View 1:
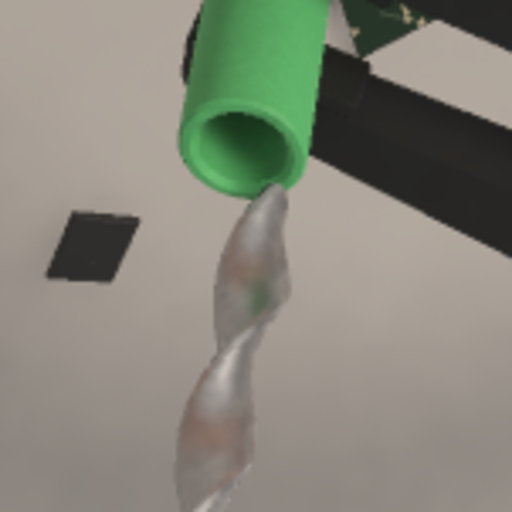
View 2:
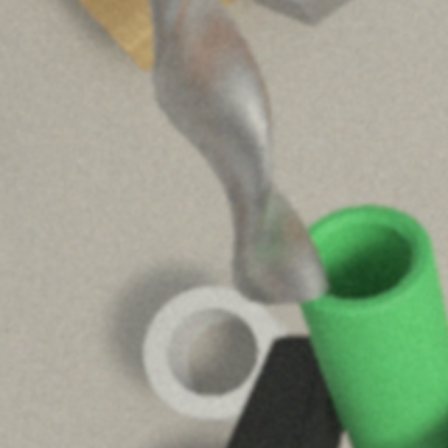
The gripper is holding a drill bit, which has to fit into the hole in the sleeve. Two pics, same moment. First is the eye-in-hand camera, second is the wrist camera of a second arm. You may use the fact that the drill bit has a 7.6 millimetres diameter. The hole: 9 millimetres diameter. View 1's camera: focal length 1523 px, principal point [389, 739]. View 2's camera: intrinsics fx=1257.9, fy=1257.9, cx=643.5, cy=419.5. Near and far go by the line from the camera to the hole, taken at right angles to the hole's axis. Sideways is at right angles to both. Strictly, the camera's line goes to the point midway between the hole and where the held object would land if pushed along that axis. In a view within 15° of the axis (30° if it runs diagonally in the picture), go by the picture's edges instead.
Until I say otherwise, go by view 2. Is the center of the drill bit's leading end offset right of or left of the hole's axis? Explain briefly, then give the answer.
Leading end at [284, 290], hole at [359, 255]
Gap along the axis ≈ 0.3 mm
Pushed straight in, it lands at [284, 291]
Its miss has a component of 82.6 px left
Scale that way ≈ 11.75 px/mm
Offset = 82.6 / 11.75 = 7.0 mm
Final answer: left
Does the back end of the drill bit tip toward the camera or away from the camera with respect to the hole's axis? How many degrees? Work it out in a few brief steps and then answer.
Leading end at [284, 290]
20 mm back along its center line: [216, 105]
If it were straight, that would be at [218, 114]
The difference has a component of 10.2 px away from the camera
At about 9.33 px/mm, that's 10.2 / 9.33 = 1.1 mm
Its back end leans asin(1.1 / 20) = 3° that way, so its leading end points toward the camera
Final answer: away, 3 deg
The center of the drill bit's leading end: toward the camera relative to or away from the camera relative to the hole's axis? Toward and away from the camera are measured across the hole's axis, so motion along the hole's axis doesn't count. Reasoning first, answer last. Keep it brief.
View 2: leading end at [284, 290], hole at [359, 255]
View 1: leading end at [270, 208], hole at [242, 153]
Let g be the gap along the axis, d the offset away from view 2's camera, and s the offset to the right in view 2
s ≈ -7.0 mm
In view 2 it looks -1.3 mm out along the axis: 0.67 g + 0.74 d + 0.03 s = -1.3
In view 1 it looks 3.8 mm across the axis (right is positive): -0.95 d - 0.31 s = 3.8
Solving: g = 0.3 mm, d = -1.7 mm
Final answer: toward
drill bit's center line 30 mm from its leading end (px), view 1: [215, 450]
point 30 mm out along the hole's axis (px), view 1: [200, 401]
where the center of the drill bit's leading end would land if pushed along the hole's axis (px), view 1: [270, 206]
